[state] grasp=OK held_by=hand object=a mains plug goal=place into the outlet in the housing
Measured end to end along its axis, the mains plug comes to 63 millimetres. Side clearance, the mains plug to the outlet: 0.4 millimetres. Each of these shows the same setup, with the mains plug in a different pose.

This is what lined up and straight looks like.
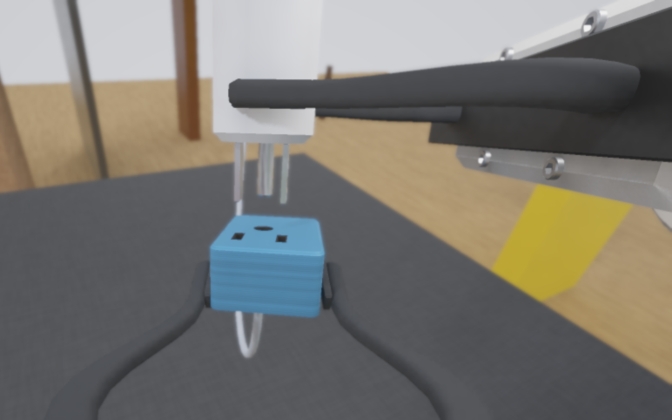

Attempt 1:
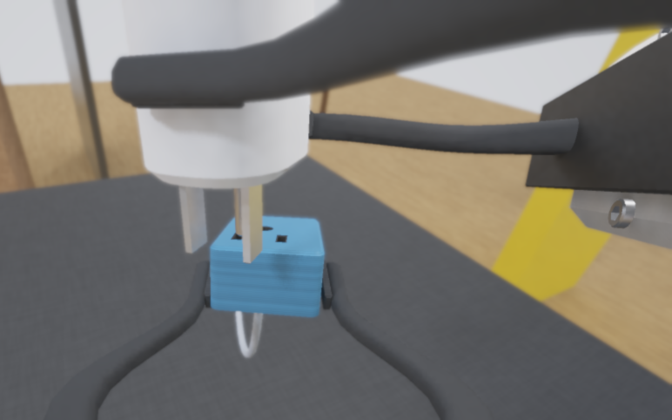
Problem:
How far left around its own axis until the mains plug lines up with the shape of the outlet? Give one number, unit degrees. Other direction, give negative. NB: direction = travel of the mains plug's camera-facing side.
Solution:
-15

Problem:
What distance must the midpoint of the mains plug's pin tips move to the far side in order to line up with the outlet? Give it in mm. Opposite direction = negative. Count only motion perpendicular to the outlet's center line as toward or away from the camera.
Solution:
33.4

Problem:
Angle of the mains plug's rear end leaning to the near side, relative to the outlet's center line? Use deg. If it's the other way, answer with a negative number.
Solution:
7
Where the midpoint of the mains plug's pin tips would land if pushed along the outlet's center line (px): (234, 270)

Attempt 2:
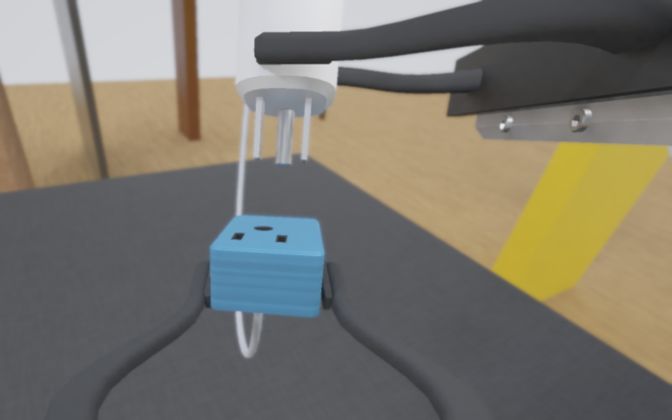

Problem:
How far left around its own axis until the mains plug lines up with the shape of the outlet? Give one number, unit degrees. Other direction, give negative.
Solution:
-1

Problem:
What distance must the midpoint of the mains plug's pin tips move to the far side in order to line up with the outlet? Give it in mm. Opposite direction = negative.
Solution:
0.2

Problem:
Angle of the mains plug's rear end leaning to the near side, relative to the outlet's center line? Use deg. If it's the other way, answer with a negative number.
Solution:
-11
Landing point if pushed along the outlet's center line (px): (278, 233)
